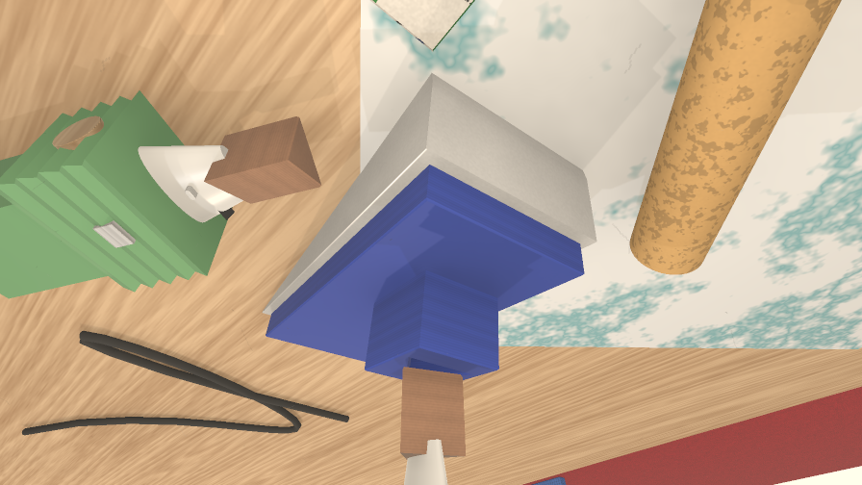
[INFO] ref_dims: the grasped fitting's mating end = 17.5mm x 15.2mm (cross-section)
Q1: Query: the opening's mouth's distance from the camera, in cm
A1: 12.1 cm
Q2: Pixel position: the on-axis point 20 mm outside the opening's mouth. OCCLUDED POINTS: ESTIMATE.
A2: x=423, y=453
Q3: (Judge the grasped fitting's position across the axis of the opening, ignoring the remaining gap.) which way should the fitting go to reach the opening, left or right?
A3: right
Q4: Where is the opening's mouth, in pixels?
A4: x=429, y=370
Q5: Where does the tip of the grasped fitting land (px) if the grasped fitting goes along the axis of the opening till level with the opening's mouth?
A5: x=425, y=372
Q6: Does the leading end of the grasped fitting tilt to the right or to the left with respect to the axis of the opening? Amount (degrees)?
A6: Left, 4.0 degrees
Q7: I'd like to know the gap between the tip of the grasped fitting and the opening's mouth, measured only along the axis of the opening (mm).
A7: 1 mm
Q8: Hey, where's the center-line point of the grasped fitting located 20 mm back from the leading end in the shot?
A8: x=424, y=457
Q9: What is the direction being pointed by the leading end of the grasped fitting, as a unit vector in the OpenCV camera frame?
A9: [0.00, -0.85, 0.52]
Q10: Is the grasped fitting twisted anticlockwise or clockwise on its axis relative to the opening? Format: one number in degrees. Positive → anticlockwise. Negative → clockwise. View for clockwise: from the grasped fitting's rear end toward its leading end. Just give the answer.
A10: 7.3
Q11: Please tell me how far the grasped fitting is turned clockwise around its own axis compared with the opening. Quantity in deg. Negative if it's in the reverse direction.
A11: -7.3
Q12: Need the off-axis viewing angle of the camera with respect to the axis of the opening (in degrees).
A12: 74.2 degrees
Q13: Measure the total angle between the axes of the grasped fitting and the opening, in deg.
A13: 4.1 degrees
